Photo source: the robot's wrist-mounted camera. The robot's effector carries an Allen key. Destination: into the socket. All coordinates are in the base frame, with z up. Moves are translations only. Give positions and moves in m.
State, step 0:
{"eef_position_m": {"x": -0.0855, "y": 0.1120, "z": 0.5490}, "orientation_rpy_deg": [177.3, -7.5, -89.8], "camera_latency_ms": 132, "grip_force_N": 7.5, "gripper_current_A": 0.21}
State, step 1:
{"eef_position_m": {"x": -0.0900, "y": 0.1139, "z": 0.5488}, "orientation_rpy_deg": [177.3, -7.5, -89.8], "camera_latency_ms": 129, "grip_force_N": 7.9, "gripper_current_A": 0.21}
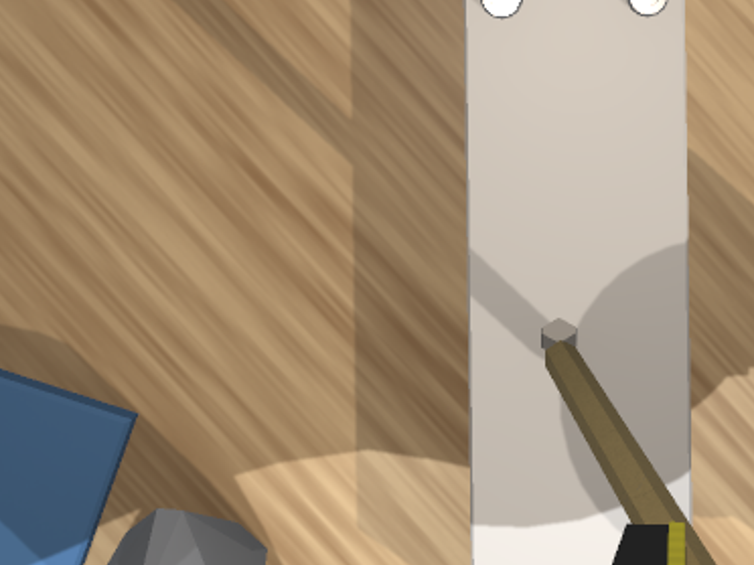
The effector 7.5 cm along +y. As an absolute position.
{"x": -0.0900, "y": 0.1889, "z": 0.5488}
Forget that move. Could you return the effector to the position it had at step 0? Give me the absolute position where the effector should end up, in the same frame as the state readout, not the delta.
{"x": -0.0855, "y": 0.1120, "z": 0.5490}
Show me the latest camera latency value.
129 ms
